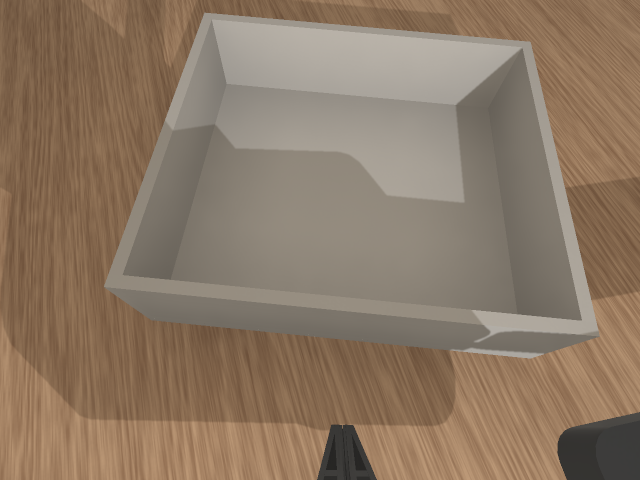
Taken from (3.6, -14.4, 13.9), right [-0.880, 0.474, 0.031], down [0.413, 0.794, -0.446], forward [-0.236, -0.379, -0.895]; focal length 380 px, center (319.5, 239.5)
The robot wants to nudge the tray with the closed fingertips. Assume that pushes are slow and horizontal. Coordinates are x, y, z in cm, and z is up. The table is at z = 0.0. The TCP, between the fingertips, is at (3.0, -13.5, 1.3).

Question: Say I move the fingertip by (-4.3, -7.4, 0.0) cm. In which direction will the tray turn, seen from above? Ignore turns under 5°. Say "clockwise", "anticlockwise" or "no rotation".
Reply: no rotation

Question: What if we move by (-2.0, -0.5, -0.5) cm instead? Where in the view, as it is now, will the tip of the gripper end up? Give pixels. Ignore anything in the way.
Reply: (386, 395)

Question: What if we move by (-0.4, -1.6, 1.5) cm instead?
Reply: (329, 381)
